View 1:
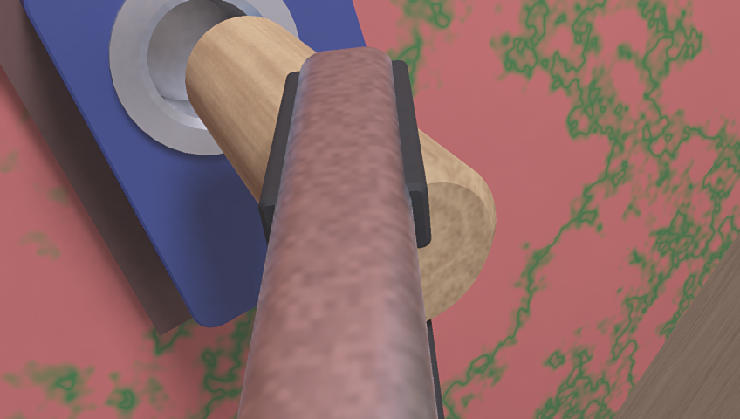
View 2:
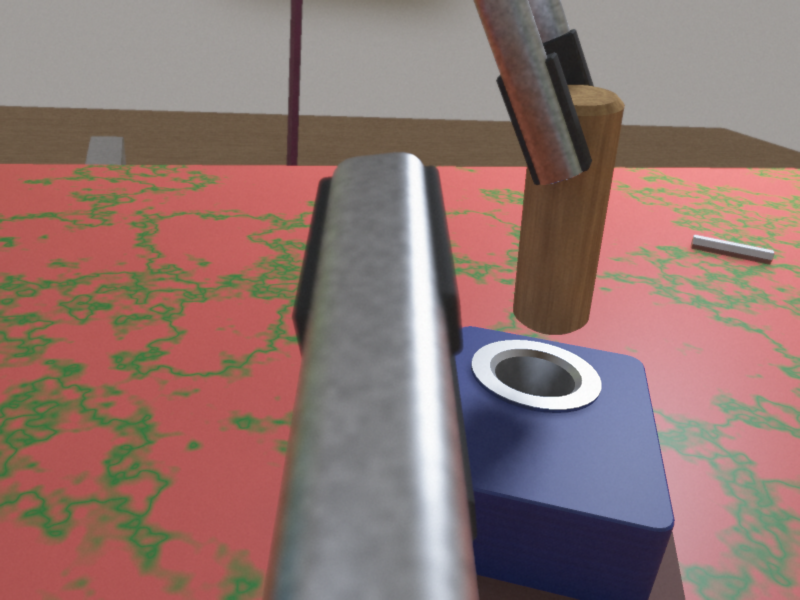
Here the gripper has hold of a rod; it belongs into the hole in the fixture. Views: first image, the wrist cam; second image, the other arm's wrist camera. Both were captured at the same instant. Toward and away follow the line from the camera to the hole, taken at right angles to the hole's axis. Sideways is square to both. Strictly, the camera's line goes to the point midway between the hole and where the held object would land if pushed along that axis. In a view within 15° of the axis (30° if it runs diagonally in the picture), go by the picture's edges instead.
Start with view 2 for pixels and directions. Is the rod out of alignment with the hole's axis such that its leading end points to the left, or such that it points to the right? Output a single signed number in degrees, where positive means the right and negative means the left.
+4

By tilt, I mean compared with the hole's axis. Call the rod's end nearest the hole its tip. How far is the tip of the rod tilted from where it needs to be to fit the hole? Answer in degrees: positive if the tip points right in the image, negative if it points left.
+4°

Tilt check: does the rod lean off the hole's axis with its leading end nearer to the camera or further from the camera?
further

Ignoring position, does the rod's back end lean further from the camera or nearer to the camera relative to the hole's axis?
nearer

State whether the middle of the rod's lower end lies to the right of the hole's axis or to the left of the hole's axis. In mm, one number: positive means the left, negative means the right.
-0.8
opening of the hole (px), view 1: (211, 61)
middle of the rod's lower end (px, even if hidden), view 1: (243, 74)
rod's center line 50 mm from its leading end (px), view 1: (350, 185)
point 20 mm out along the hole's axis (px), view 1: (239, 75)
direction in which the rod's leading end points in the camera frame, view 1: [-0.44, -0.46, 0.78]
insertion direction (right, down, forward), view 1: [-0.46, -0.32, 0.83]
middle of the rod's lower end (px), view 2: (550, 317)
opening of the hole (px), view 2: (535, 371)
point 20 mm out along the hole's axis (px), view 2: (547, 317)
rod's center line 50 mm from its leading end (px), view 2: (569, 166)
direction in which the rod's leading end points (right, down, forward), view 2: [0.01, 0.85, 0.53]
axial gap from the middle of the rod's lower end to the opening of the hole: 20.2 mm
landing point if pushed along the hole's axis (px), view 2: (538, 372)
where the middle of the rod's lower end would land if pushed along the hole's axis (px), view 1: (215, 60)

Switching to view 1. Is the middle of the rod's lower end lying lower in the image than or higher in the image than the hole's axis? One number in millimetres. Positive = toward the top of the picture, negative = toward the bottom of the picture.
+0.6
